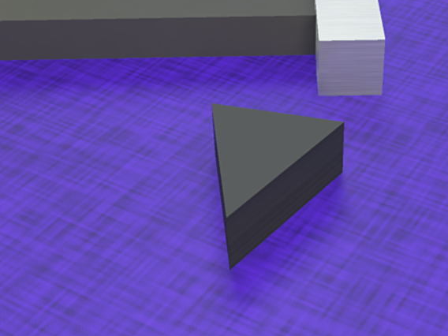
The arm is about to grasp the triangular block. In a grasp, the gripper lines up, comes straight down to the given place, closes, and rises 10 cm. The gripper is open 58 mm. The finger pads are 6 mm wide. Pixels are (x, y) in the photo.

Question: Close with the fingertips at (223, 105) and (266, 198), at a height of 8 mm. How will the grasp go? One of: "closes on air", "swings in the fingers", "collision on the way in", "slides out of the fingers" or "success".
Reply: collision on the way in
